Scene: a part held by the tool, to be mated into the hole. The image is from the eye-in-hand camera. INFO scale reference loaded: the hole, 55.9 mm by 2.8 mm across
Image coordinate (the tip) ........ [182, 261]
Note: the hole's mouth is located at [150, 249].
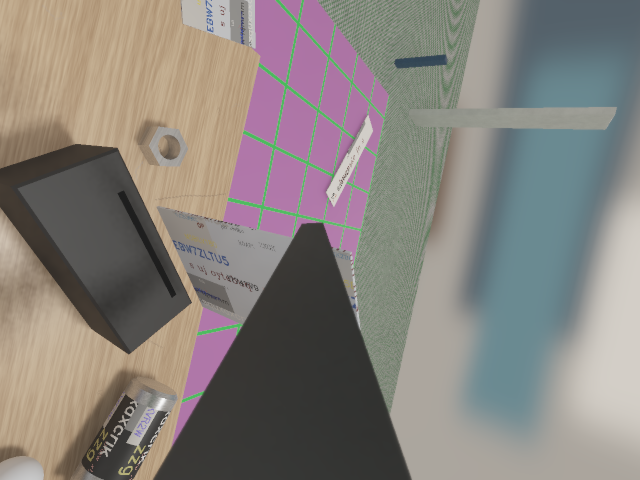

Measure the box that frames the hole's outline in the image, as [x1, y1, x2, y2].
[117, 190, 176, 298]
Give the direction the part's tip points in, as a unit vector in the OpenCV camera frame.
[-0.84, -0.19, 0.52]
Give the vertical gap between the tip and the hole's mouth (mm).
14 mm
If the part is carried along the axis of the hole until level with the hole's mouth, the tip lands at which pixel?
[162, 254]
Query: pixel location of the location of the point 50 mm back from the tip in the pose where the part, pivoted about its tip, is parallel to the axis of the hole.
[269, 292]
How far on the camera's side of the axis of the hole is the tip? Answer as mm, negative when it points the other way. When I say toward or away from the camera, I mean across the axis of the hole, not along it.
-7
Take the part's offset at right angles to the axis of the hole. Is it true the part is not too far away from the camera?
No
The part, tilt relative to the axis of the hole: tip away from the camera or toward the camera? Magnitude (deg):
0 deg
